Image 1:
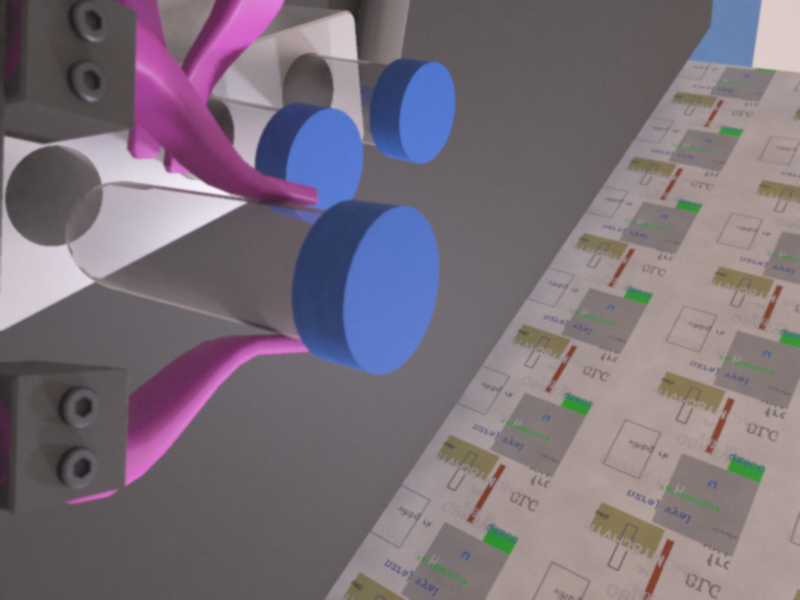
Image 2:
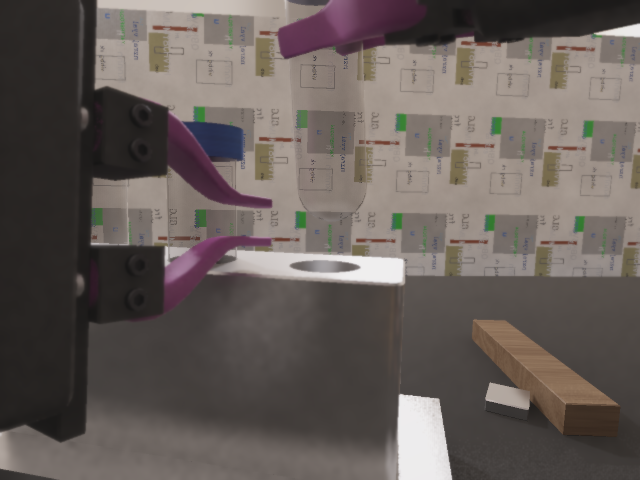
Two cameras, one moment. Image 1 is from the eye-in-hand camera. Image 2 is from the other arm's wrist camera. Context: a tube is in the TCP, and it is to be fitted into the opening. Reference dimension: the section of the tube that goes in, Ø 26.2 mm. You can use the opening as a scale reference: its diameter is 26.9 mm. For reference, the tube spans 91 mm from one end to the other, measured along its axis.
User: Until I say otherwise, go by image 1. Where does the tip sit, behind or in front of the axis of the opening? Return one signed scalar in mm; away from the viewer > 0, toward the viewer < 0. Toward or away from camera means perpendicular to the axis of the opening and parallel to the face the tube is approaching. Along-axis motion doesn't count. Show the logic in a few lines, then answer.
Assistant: Image 1: tip at [92, 228], opening at [56, 196]
Image 2: tip at [333, 220], opening at [325, 266]
Let g be the gap along the axis, d the offset away from image 1's camera, and s the offset downward in image 1
s ≈ 4.5 mm
In image 1 it looks 10.1 mm out along the axis: 0.54 g + 0.84 d - 0.02 s = 10.1
In image 2 it looks 17.2 mm out along the axis: 0.98 g + 0.14 d + 0.11 s = 17.2
Solving: g = 16.9 mm, d = 1.3 mm
Answer: 1.3

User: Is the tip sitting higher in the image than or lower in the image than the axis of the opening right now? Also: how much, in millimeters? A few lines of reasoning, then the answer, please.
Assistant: Tip at [92, 228], opening at [56, 196]
Gap along the axis ≈ 16.9 mm
Pushed straight in, it lands at [54, 214]
Its miss has a component of 17.0 px toward the bottom of the picture
Scale that way ≈ 3.82 px/mm
Offset = 17.0 / 3.82 = 4.5 mm
Answer: 4.5 mm lower

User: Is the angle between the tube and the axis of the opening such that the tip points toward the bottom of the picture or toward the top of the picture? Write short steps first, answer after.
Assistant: Tip at [92, 228]
50 mm back along its center line: [235, 258]
If it were straight, that would be at [230, 282]
The difference has a component of 24.3 px toward the top of the picture
At about 4.66 px/mm, that's 24.3 / 4.66 = 5.2 mm
Its back end leans asin(5.2 / 50) = 6° that way, so its tip points toward the bottom of the picture
Answer: down

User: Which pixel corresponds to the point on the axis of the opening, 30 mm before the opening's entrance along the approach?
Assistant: [127, 222]

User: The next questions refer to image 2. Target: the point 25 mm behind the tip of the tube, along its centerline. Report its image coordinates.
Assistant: [330, 152]

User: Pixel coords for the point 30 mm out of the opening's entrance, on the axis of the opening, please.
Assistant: [326, 185]

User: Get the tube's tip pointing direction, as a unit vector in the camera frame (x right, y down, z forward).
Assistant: [0.05, 0.98, 0.19]

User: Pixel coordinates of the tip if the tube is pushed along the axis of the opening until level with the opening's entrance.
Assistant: [332, 264]

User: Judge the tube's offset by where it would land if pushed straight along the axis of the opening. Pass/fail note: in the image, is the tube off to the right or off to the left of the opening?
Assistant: Off to the right

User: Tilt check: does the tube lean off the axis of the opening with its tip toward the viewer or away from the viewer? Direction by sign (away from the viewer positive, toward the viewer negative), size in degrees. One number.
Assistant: 4

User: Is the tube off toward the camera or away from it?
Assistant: away

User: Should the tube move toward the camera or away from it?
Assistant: toward
